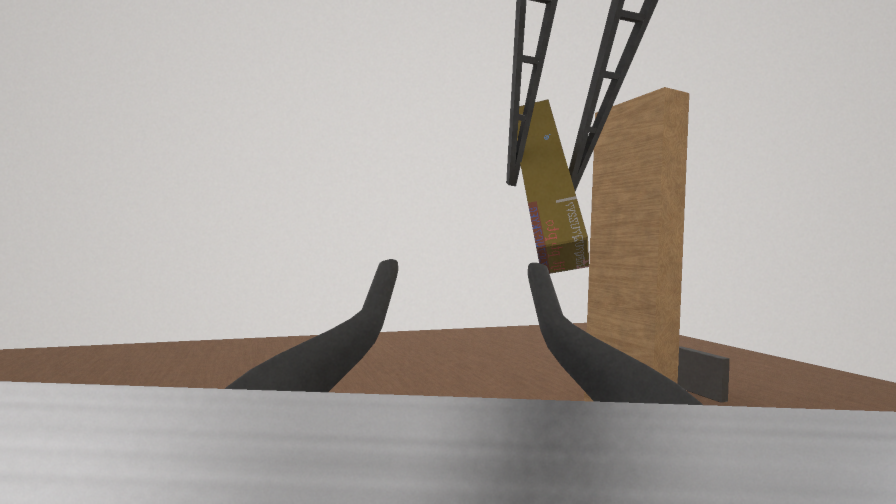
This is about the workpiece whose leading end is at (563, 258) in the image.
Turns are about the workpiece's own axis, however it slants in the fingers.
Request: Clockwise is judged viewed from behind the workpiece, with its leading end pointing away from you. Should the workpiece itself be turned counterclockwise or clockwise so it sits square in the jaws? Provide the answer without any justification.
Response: Counterclockwise

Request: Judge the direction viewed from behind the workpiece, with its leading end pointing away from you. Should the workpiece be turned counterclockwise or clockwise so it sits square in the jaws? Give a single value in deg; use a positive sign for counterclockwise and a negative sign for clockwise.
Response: 26
